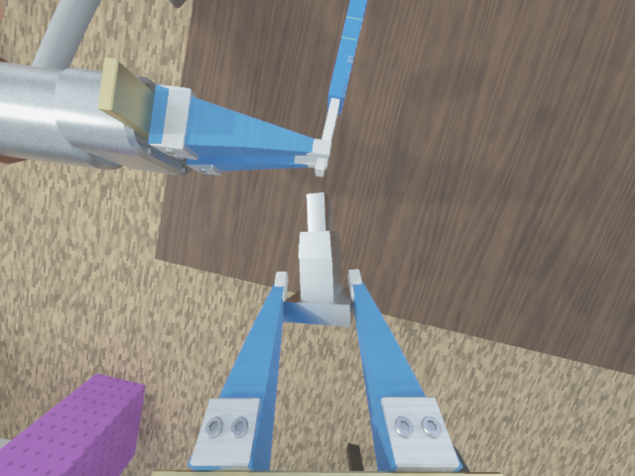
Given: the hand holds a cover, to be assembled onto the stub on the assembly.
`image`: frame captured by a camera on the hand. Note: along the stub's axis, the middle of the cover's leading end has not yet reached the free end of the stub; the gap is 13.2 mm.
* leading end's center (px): (319, 195)
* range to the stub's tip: 15.0 cm
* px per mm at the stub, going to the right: 1.6
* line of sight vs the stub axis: 75°
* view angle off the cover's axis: 81°
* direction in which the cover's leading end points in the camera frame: [-0.04, -1.00, 0.00]
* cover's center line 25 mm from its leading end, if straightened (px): (310, 235)
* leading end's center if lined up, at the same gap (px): (314, 194)
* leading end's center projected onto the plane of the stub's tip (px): (324, 174)
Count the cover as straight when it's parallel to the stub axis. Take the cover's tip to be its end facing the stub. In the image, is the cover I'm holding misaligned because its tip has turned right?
No
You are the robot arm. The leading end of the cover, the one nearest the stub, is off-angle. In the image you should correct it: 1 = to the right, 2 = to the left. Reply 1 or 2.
1
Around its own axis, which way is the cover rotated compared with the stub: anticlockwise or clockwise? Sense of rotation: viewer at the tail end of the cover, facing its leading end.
anticlockwise
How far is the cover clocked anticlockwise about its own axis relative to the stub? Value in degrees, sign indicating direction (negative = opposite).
15
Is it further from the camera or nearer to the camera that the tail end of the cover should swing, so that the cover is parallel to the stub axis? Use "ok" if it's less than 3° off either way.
ok
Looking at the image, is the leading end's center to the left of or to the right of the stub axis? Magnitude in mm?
3.5 mm right
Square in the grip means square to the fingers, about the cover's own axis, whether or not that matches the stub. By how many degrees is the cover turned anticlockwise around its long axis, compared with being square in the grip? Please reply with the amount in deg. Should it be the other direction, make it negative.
15
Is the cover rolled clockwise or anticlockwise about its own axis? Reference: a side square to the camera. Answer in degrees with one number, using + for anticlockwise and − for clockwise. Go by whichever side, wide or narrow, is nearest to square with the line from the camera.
14
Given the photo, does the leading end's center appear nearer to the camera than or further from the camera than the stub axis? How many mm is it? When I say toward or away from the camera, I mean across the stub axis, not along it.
Hard to tell from this view: probably between 2.0 mm nearer and 8.0 mm further. A closer look or another angle would help.
